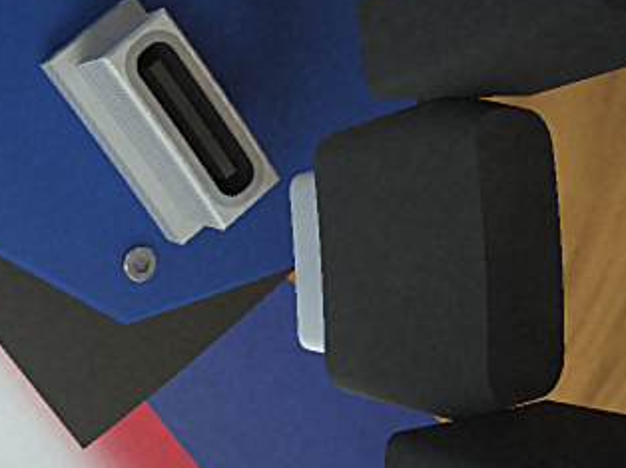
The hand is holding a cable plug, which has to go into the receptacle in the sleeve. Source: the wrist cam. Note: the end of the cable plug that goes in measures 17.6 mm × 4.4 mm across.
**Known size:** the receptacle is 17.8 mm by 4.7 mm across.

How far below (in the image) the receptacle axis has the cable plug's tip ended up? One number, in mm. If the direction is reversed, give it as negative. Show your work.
Tip at (313, 261), receptacle at (197, 119)
Gap along the axis ≈ 5.2 mm
Pushed straight in, it lands at (288, 254)
Its miss has a component of 118.7 px toward the bottom of the picture
Scale that way ≈ 9.82 px/mm
Offset = 118.7 / 9.82 = 12.1 mm
Answer: 12.1

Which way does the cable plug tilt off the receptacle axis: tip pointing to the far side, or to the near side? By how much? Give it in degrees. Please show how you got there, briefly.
If it were straight, the cable plug would be seen about 33° from end-on
It's seen about 28° from end-on
Its rear end leans 33 - 28 = 5° to the near side, so its tip points to the far side
Answer: far side, 5°

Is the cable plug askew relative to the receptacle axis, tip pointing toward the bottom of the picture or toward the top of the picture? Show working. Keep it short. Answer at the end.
Tip at (313, 261)
30 mm back along its center line: (503, 256)
If it were straight, that would be at (519, 323)
The difference has a component of 64.6 px toward the top of the picture
At about 14.68 px/mm, that's 64.6 / 14.68 = 4.4 mm
Its rear end leans asin(4.4 / 30) = 8° that way, so its tip points toward the bottom of the picture
Answer: down

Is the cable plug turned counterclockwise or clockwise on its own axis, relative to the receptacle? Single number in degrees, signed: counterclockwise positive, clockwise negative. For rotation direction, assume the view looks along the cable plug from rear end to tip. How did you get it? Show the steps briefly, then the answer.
Across its tip, its midline runs from (306, 173) to (316, 349)
Matched to the receptacle, that would run from (263, 192) to (358, 327)
So it's rolled about 35° clockwise
Answer: -35

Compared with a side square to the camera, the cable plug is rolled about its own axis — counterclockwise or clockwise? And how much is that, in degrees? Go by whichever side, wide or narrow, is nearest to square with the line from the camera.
counterclockwise, 4°

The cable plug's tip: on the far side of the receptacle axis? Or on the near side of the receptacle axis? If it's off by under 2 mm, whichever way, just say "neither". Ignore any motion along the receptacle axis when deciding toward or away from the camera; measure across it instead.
far side

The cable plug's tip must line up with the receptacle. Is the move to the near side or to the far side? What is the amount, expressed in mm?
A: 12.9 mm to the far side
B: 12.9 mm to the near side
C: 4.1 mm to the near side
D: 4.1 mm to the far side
B
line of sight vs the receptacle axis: 24°
